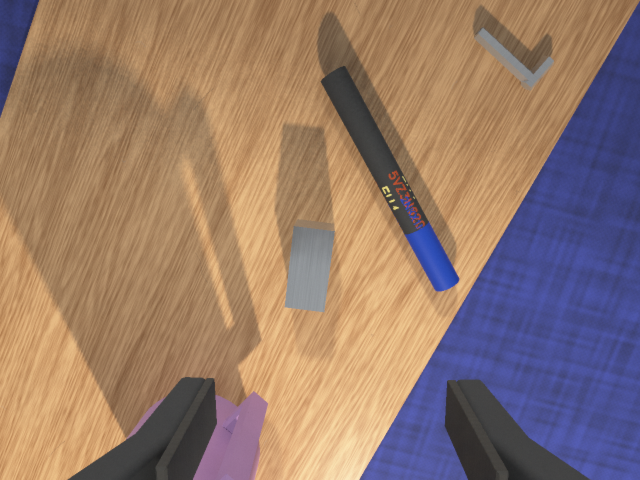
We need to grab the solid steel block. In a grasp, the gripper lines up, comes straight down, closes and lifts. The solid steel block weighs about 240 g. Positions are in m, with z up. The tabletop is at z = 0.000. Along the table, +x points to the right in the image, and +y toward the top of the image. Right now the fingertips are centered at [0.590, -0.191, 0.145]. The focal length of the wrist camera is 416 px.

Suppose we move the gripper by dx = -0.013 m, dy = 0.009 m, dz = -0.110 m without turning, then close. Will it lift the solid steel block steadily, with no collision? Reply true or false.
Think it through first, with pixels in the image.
Open fingertips: [245, 272] and [366, 272]
Their height above the table: 0.035 m
Way in: clear.
Between the pads: nothing. They close 0.006 m short of it.
Answer: false

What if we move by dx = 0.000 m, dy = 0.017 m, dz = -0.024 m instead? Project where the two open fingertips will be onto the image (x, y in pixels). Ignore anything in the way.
[232, 315] and [428, 316]

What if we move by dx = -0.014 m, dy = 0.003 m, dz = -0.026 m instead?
[196, 351] and [385, 352]

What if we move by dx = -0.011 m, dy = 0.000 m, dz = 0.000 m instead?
[177, 400] and [405, 402]

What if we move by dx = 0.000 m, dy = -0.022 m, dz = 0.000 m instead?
[219, 468] and [441, 471]

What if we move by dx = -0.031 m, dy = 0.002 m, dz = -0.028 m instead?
[150, 349] and [335, 350]

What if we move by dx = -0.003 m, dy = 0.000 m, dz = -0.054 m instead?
[244, 327] and [402, 328]
